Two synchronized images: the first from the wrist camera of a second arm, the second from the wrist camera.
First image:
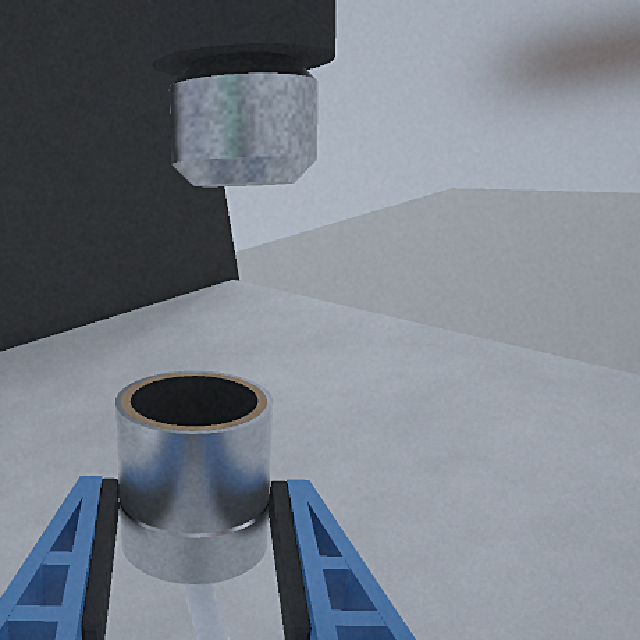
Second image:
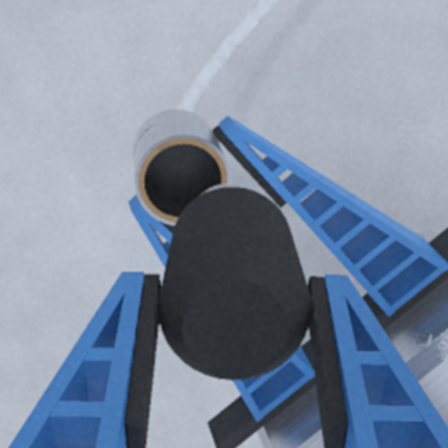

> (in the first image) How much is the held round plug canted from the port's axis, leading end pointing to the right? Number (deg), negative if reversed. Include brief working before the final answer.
Leading end at [244, 184]
10 mm back along its center line: [243, 98]
If it were straight, that would be at [246, 97]
The difference has a component of 2.6 px to the left
At about 8.45 px/mm, that's 2.6 / 8.45 = 0.3 mm
Its rear end leans asin(0.3 / 10) = 2° that way, so its leading end points to the right
Answer: 2

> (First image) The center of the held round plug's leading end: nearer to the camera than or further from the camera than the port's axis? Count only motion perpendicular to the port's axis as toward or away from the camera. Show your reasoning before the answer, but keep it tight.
The first image: leading end at [244, 184], port at [194, 399]
The second image: leading end at [231, 224], port at [183, 181]
Let g be the gap along the axis, d the offset away from the first image's camera, and s the offset to the right in the first image
s ≈ 6.3 mm
In the first image it looks 26.3 mm out along the axis: 0.92 g + 0.4 d - 0.01 s = 26.3
In the second image it looks 10.4 mm out along the axis: 0.34 g - 0.85 d - 0.4 s = 10.4
Solving: g = 30.0 mm, d = -3.2 mm
Answer: nearer

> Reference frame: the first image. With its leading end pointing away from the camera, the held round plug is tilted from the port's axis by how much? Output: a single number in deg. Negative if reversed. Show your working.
If it were straight, the held round plug would be seen about 82° from end-on
It's seen about 92° from end-on
Its rear end leans 92 - 82 = 10° further from the camera, so its leading end points nearer to the camera
Answer: -10
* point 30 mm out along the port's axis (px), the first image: [193, 182]
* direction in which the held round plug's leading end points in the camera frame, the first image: [0.03, 0.98, 0.22]
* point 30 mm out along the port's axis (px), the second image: [196, 231]
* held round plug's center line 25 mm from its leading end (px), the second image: [232, 265]
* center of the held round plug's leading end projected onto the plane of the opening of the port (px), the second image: [212, 174]
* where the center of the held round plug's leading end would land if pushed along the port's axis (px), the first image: [238, 409]

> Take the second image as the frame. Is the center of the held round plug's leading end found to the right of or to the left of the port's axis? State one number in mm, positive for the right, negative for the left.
7.0

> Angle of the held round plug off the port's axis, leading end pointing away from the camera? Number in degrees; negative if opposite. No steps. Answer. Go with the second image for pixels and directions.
9

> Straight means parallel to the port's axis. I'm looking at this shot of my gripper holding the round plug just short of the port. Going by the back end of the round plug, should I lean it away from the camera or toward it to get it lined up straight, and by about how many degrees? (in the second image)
Away from the camera, 9°
